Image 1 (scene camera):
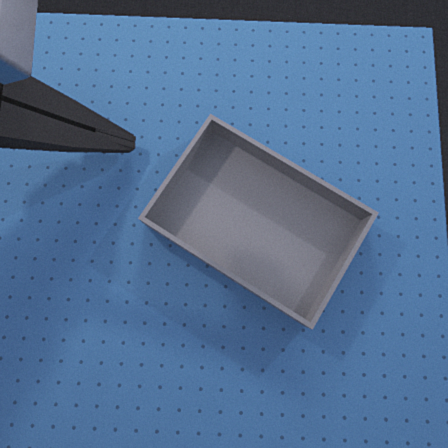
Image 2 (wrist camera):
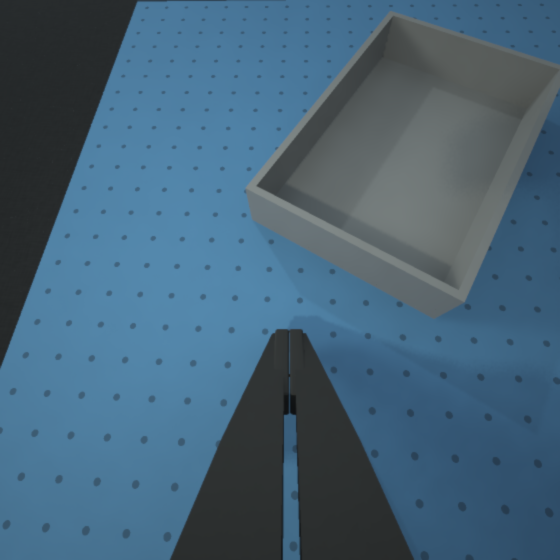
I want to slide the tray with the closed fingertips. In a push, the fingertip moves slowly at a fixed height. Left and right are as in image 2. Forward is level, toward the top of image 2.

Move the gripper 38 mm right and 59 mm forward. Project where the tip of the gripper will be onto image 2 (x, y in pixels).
(358, 229)

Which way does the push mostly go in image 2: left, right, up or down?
up

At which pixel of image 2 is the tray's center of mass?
(405, 151)

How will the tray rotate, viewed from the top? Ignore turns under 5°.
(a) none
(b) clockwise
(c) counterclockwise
a

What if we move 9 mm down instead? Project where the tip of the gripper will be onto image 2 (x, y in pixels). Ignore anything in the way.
(289, 341)

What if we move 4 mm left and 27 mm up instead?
(279, 325)

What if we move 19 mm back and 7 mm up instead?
(289, 379)

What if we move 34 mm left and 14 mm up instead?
(210, 332)
